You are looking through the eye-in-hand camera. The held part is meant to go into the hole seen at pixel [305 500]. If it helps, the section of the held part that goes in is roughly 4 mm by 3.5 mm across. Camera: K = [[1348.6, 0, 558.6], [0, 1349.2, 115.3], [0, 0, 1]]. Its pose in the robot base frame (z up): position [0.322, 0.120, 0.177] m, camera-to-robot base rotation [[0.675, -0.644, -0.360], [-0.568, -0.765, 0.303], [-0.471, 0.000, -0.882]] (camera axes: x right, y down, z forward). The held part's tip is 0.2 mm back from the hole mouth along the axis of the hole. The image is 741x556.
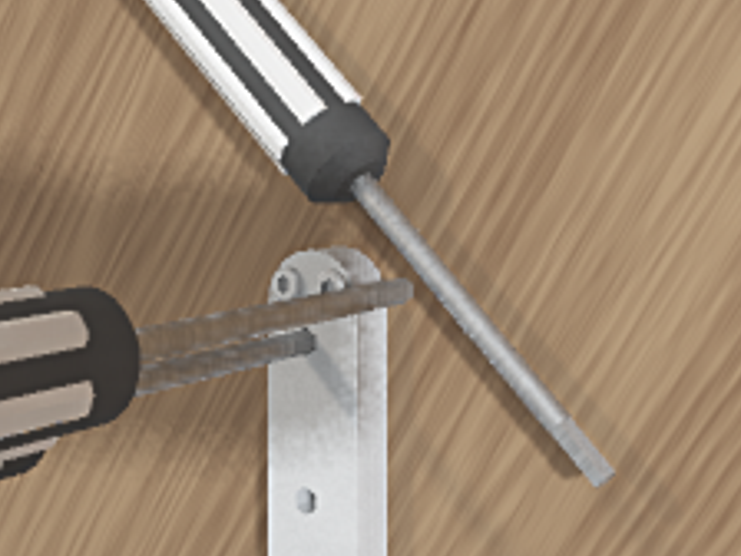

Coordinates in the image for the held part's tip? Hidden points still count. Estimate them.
[404, 290]

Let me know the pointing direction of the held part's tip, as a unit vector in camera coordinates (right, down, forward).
[0.47, -0.01, 0.88]

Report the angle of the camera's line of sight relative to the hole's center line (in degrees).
41

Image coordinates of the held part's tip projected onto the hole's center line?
[304, 501]

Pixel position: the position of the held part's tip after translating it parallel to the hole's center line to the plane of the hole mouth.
[405, 290]

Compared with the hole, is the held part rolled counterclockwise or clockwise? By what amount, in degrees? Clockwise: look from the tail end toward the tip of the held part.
Can't tell exactly from this view: somewhere between 5° clockwise and 35° counterclockwise. I'd look again from closer, or from another side.

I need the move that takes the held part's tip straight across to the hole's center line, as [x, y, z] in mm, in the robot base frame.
[-36.7, -14.1, 0.0]

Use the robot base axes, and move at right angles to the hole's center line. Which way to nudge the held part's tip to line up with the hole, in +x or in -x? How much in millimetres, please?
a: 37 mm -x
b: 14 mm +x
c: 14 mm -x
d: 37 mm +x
a

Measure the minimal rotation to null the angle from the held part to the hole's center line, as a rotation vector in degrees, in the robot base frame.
[0, 0, 0]

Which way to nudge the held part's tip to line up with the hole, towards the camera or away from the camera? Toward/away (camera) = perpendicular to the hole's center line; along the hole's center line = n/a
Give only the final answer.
Away

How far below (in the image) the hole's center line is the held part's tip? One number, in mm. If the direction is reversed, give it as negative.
-26

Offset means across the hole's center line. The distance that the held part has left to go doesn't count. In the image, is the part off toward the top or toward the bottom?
Top
